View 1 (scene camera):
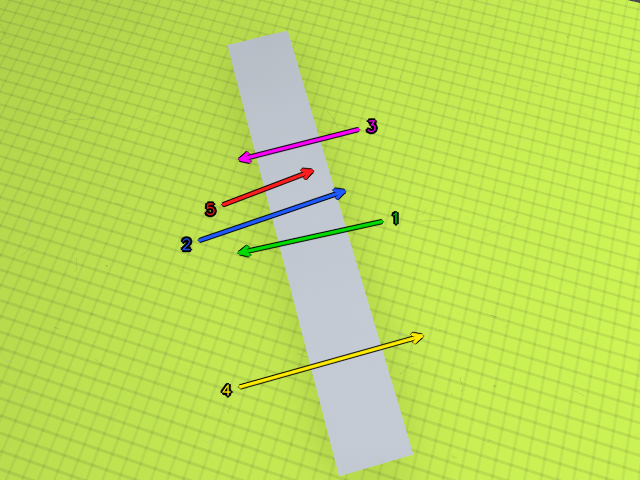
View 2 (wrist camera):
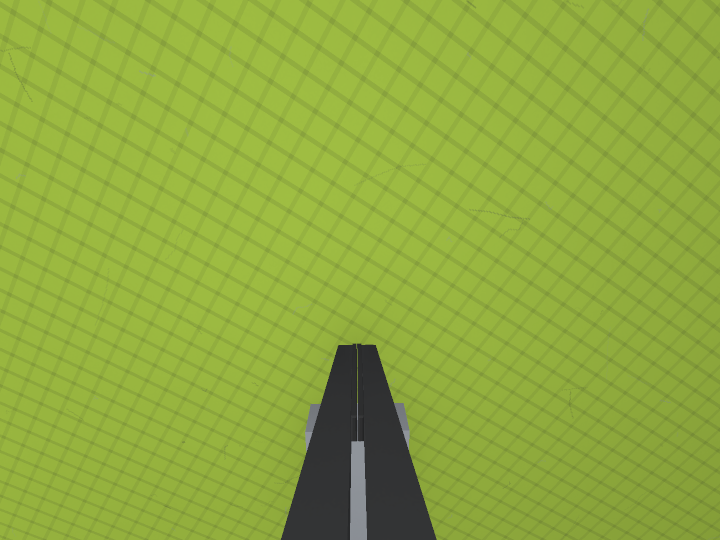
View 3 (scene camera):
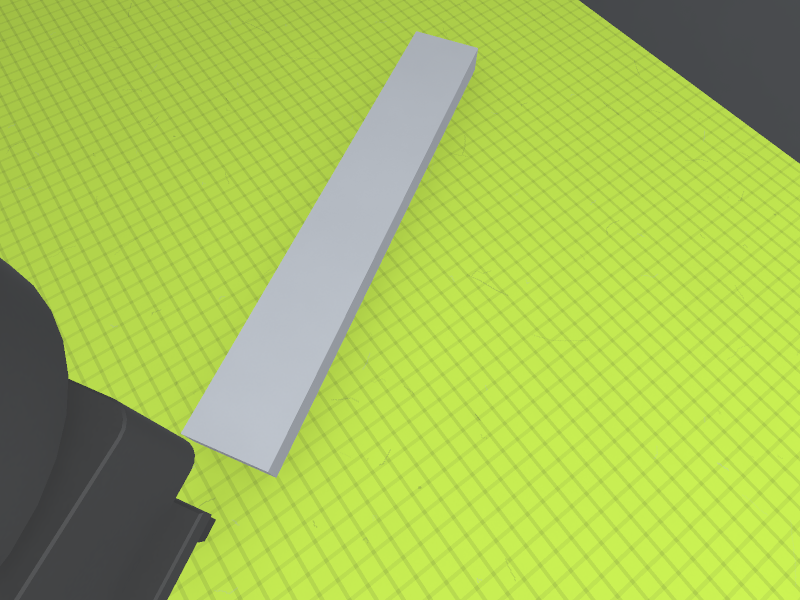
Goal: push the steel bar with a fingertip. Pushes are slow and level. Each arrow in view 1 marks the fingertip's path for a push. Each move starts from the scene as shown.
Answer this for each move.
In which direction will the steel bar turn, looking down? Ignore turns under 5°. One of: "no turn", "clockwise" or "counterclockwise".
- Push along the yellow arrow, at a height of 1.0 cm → counterclockwise
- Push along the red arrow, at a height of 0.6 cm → clockwise
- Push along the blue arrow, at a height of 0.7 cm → clockwise
